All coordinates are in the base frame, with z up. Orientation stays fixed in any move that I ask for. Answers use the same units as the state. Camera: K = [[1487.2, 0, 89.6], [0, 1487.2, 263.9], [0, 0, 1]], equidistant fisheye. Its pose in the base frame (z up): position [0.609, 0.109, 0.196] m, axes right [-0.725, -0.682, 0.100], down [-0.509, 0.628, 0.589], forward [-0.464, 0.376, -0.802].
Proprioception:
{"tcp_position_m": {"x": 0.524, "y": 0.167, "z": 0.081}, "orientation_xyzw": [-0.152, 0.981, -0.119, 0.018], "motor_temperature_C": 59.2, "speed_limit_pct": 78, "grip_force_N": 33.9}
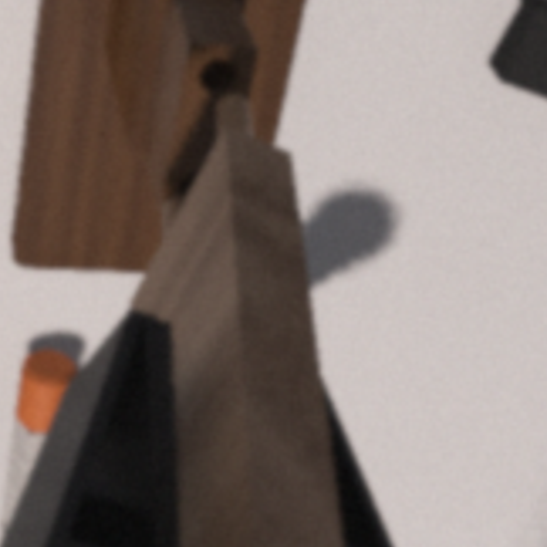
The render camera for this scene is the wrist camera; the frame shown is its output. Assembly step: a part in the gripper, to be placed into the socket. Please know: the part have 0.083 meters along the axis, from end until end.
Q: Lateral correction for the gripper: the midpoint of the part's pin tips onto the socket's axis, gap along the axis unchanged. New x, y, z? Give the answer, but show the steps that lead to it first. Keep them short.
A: Now at {"x": 0.524, "y": 0.167, "z": 0.081}
Move by {"x": 0.002, "y": -0.003, "z": 0.000}
x: 0.524 + 0.002 = 0.526
y: 0.167 - 0.003 = 0.164
z: 0.081 + 0.000 = 0.081
Final answer: {"x": 0.526, "y": 0.164, "z": 0.081}
